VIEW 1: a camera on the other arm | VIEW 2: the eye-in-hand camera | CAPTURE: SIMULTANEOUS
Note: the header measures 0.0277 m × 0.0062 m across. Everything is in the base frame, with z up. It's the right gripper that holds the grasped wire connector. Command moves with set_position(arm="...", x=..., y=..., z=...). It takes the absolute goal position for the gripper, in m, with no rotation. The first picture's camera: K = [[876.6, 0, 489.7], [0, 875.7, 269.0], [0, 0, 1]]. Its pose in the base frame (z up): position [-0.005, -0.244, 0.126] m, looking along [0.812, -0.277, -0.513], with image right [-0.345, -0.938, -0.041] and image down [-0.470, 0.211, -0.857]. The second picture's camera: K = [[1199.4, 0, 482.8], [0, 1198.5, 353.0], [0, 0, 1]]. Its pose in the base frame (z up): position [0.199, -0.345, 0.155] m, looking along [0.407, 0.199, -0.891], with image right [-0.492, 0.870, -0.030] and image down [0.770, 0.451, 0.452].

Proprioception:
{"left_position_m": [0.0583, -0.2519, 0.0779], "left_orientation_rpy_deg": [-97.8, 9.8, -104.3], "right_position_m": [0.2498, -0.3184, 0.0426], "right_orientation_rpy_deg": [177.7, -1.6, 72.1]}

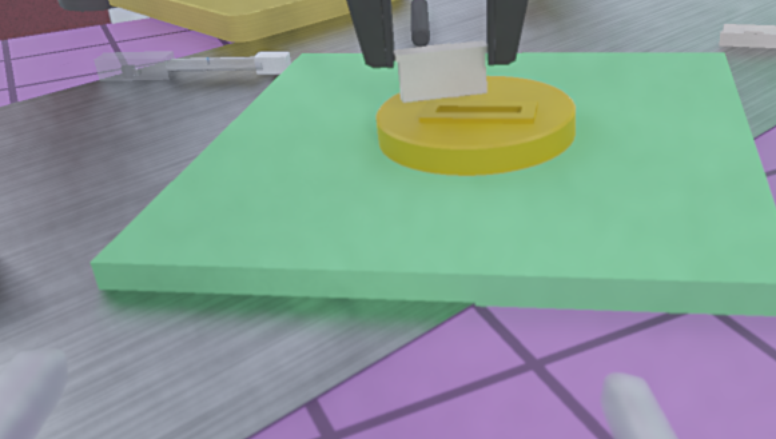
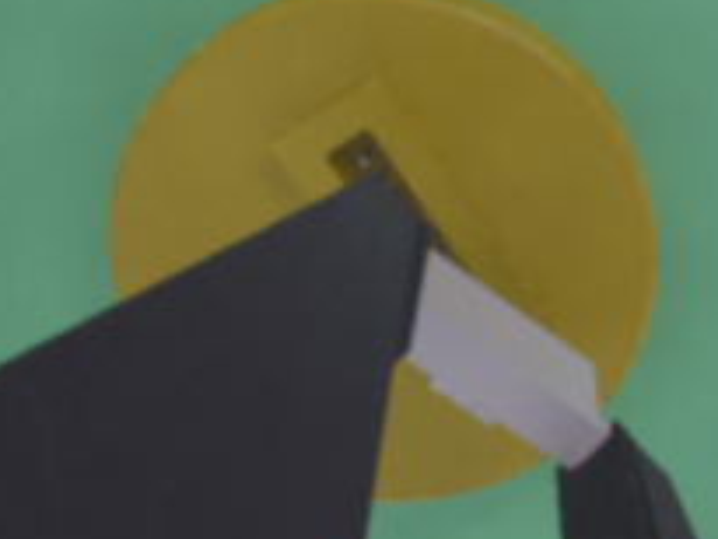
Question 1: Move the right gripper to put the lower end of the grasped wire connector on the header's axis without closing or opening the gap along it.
set_position(arm="right", x=0.2480, y=-0.3292, z=0.0426)

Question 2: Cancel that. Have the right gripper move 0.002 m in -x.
set_position(arm="right", x=0.2478, y=-0.3184, z=0.0426)
